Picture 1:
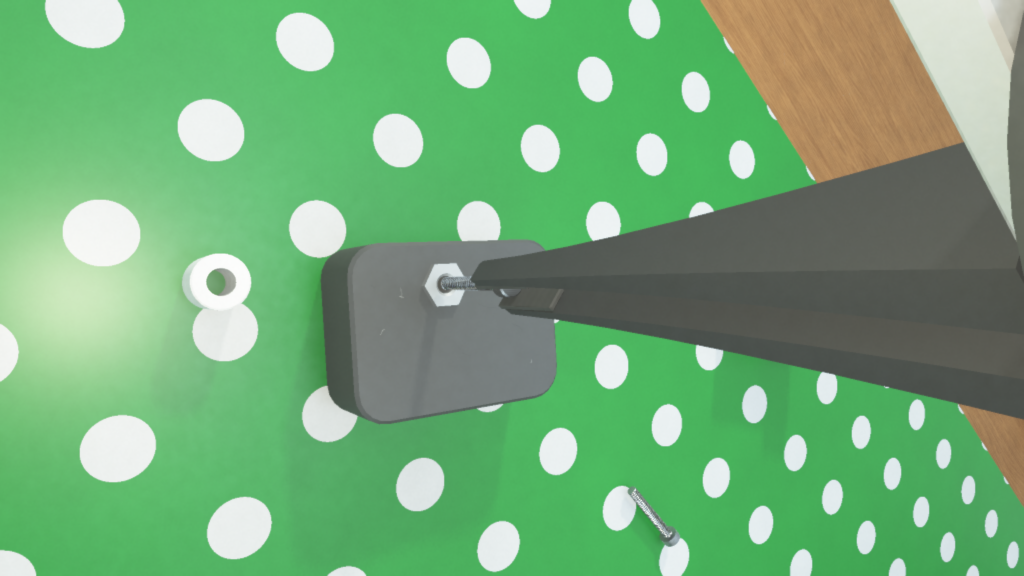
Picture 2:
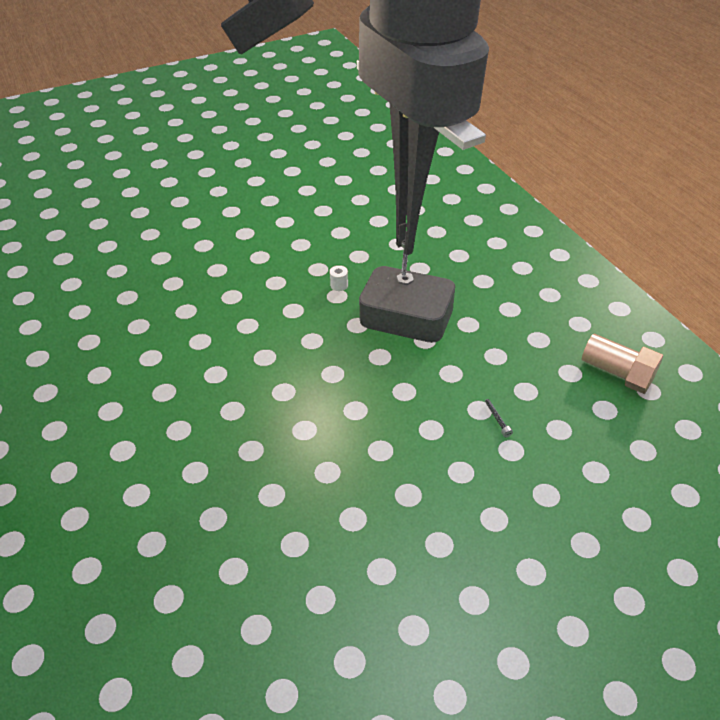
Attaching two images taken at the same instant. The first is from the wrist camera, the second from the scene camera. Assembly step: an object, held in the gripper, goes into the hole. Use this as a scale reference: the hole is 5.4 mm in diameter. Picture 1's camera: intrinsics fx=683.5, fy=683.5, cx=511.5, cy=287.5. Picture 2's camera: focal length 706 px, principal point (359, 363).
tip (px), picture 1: (446, 283)

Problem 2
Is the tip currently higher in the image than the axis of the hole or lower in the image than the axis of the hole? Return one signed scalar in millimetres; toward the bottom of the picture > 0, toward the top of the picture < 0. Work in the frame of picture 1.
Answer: -0.3

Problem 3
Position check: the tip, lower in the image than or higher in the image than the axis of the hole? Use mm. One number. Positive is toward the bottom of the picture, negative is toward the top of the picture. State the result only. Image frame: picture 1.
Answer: -0.3
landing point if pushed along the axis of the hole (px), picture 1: (442, 283)
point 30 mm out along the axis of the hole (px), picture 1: (498, 282)
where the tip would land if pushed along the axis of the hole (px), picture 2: (403, 277)
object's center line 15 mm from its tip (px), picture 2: (404, 260)

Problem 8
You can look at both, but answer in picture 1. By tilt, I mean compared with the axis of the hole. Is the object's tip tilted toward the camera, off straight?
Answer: Yes.

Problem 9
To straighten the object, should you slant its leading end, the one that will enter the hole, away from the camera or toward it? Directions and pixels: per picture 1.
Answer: away
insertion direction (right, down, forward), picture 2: [0.02, 0.69, 0.73]
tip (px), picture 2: (403, 274)

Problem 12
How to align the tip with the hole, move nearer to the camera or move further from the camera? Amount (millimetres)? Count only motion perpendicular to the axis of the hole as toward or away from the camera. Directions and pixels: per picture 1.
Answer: further, 1.5 mm

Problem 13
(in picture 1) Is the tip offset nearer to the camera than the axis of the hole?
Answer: yes
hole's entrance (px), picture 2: (405, 277)
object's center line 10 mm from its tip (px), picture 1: (464, 283)
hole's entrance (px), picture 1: (446, 284)
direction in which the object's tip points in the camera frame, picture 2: [-0.02, 0.67, 0.75]
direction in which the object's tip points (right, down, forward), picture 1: [-0.58, 0.00, 0.82]
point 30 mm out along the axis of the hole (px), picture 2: (406, 248)
